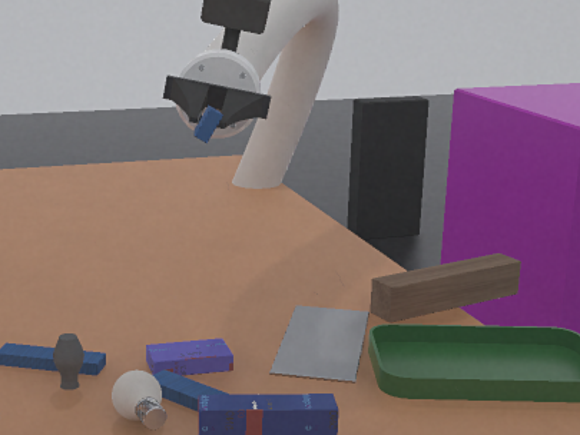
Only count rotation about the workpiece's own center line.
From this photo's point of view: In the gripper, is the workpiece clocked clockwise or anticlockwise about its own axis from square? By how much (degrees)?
Clockwise, 19°
